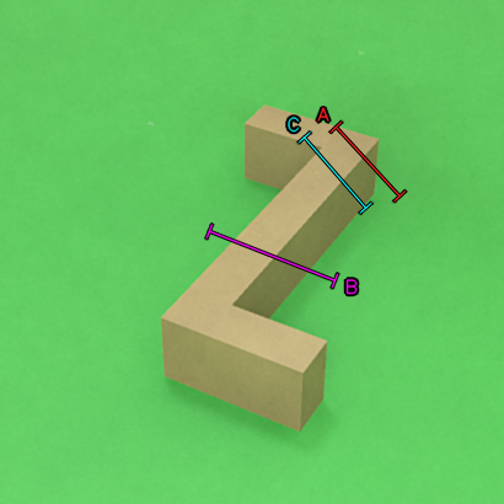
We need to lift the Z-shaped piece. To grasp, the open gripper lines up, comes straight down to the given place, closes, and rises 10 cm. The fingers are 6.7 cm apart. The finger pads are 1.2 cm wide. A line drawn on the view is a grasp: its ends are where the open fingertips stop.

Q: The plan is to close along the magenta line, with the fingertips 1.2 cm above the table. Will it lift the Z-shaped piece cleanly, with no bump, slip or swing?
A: Yes.
